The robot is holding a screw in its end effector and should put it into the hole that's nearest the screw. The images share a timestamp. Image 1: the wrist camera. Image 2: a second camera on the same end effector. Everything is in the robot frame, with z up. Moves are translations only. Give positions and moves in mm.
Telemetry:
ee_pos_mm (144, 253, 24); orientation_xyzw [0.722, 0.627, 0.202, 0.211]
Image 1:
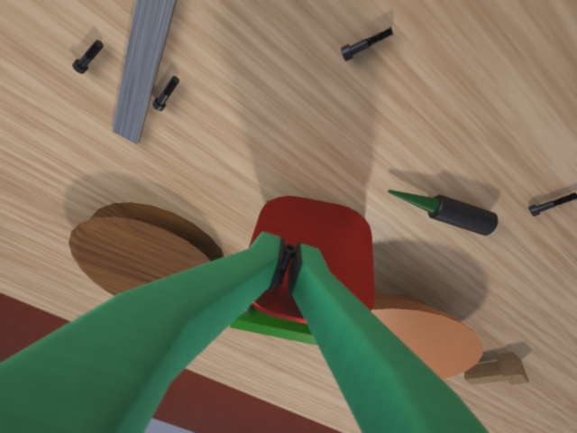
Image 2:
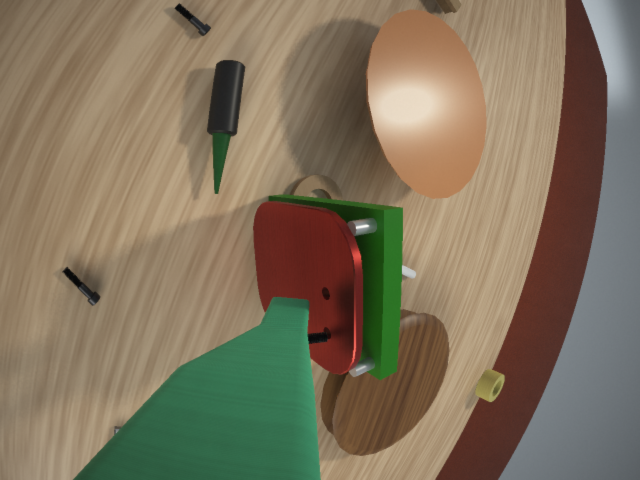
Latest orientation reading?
[0.722, 0.627, 0.202, 0.211]
